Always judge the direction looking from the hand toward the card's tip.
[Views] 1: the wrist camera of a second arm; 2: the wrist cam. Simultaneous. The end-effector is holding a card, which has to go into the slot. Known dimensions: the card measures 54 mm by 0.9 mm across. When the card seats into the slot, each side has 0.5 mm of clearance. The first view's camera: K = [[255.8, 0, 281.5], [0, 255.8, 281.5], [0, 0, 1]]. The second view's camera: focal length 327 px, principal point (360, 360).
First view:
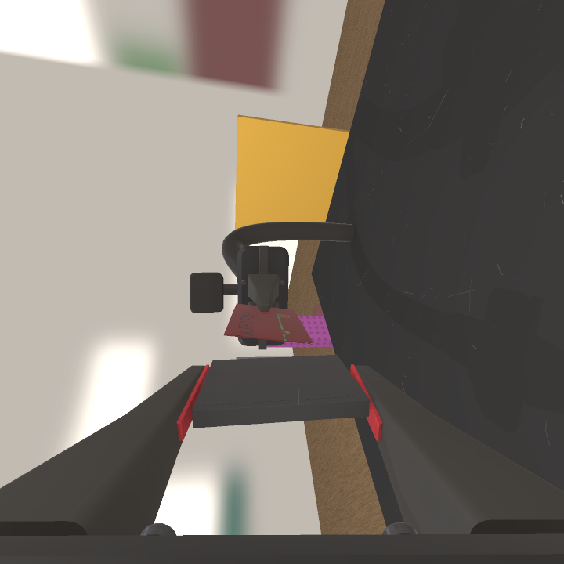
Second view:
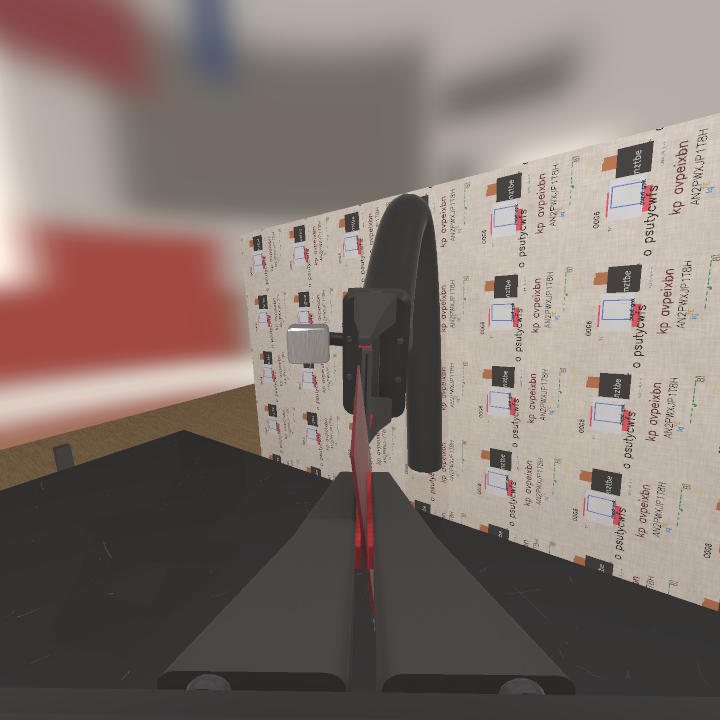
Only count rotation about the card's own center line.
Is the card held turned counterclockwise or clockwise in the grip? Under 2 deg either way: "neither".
Counterclockwise
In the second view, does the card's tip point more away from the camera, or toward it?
Away
